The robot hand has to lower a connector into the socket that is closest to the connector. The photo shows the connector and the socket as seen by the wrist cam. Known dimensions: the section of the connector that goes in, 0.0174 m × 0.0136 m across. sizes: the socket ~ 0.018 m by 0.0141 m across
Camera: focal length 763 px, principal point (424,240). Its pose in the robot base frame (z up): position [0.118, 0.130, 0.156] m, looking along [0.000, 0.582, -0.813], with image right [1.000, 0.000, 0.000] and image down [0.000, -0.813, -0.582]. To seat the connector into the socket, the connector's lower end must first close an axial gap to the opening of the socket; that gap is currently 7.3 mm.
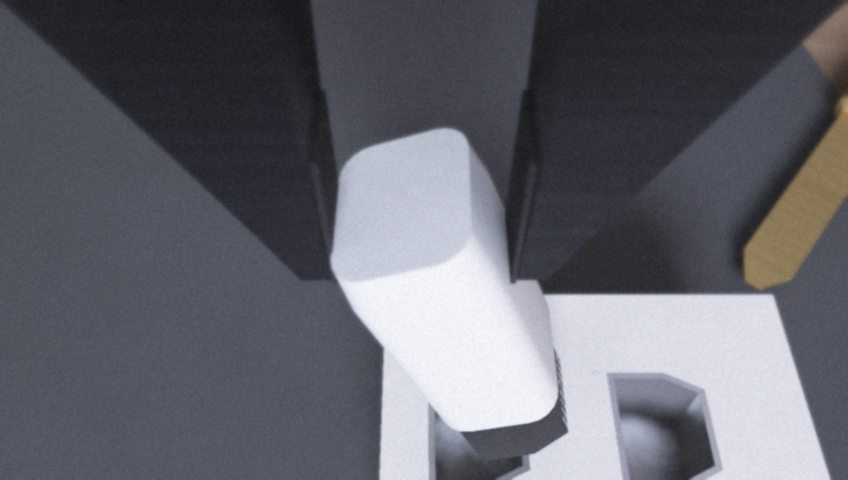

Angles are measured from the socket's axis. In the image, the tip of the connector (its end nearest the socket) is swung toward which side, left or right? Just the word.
right
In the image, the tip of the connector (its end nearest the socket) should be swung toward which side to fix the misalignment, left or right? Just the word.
left
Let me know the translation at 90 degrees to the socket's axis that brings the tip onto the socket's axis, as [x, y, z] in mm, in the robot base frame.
[-6.7, -1.3, 0.0]
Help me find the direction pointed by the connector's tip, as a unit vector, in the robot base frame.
[0.35, -0.04, -0.94]
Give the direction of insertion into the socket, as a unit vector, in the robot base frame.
[0.00, 0.00, -1.00]
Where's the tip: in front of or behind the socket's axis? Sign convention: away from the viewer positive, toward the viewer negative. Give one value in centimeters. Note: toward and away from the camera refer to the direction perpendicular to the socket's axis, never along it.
0.29
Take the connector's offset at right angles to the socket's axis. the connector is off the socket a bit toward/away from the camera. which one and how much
away, 2.9 mm
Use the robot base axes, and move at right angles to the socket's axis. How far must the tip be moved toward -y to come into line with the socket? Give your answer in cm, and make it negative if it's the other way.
0.13
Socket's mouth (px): (477,428)
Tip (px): (522,402)
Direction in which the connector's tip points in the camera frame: [0.35, 0.58, 0.74]
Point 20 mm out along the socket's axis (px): (485,375)
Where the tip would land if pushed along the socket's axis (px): (517,420)
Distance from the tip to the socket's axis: 0.69 cm
